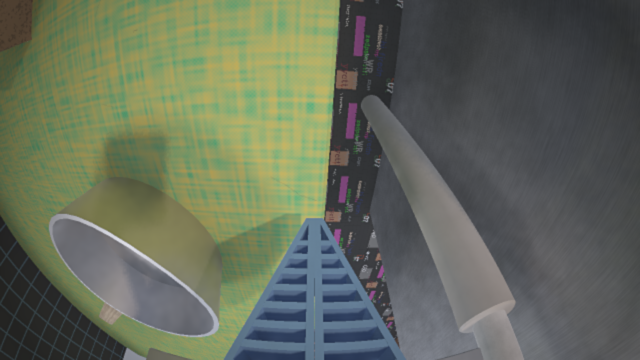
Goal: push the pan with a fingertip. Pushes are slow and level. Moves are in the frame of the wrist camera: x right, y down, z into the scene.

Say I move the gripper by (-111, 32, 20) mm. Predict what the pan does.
It slides along with almost no turn.

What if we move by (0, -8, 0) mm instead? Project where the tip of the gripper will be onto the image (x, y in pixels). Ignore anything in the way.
(314, 211)

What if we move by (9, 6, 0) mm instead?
(332, 238)

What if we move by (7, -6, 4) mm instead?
(327, 213)

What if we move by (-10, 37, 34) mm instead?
(301, 268)
